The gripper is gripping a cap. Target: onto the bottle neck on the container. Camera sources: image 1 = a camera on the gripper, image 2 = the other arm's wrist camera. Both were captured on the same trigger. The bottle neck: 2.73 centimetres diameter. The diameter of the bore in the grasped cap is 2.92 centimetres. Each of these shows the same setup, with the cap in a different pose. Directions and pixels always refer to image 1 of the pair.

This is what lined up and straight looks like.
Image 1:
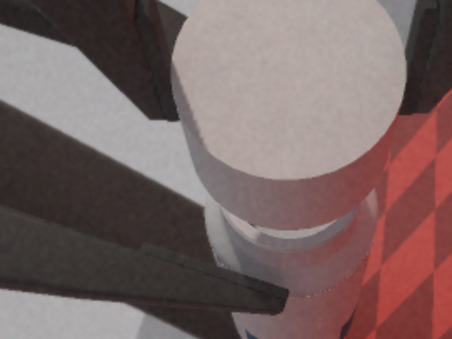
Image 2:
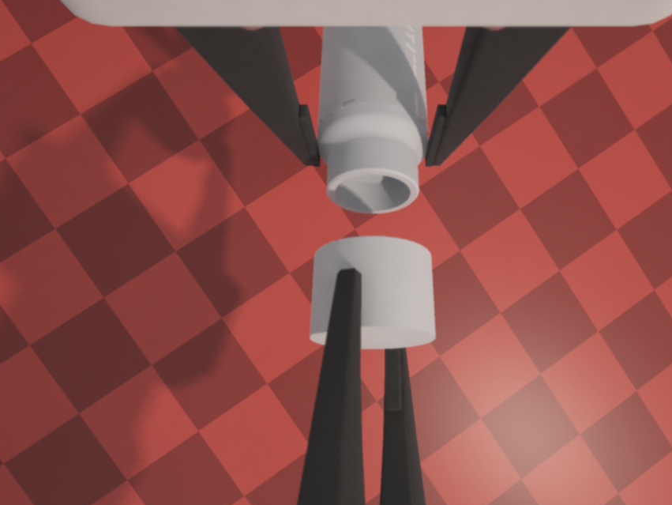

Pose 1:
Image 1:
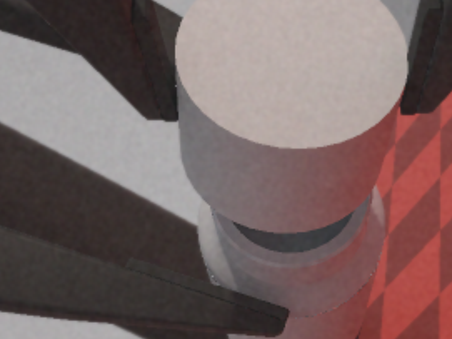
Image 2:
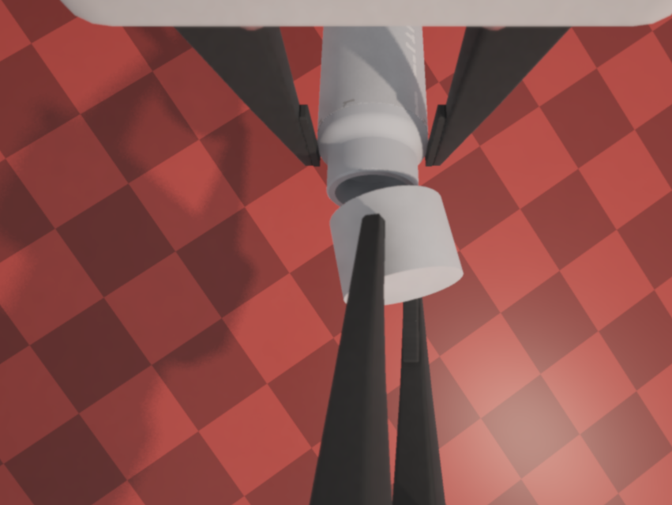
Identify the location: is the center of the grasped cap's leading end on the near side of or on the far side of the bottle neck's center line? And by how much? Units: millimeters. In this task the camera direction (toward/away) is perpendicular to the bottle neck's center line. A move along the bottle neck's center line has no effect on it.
4.3 mm to the far side

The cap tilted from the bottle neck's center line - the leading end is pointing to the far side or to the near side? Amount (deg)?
11° to the near side

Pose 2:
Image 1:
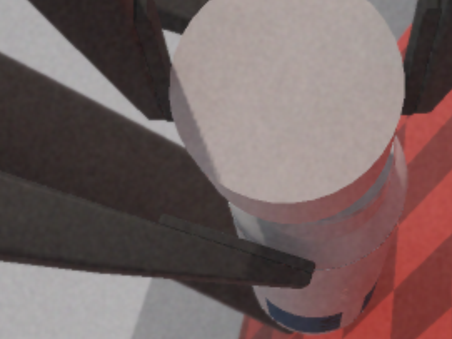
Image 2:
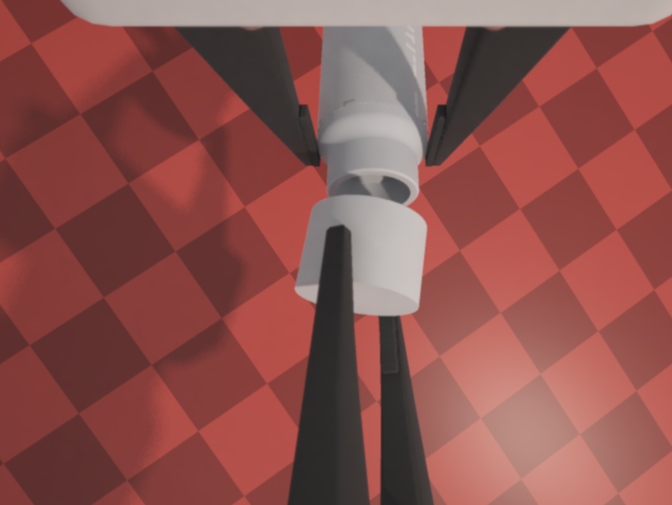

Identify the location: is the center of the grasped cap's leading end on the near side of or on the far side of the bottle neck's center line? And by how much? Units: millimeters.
0.1 mm to the far side

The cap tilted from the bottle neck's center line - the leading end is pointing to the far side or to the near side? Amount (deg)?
8° to the far side

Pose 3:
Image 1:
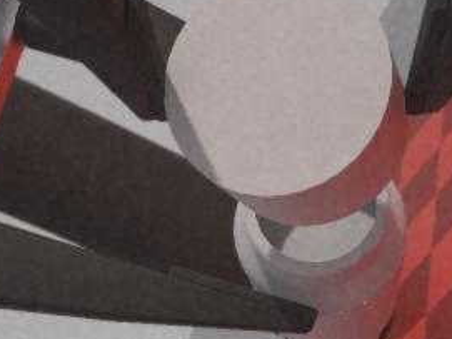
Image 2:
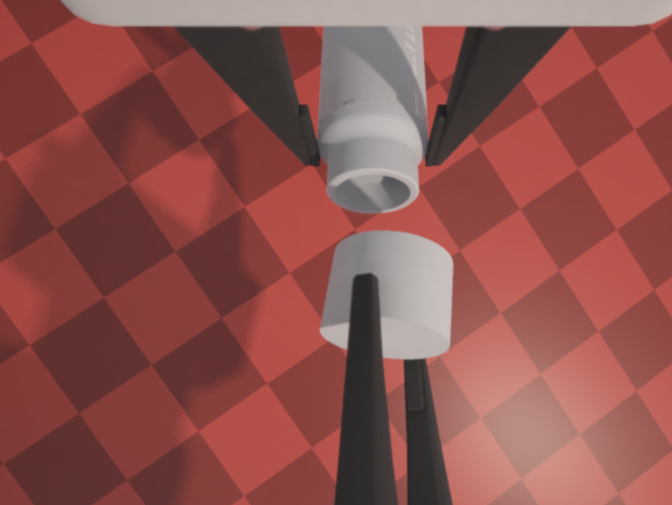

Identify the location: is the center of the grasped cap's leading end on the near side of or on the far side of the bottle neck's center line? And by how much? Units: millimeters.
5.8 mm to the far side

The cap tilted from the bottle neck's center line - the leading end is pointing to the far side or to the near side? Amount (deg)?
3° to the far side
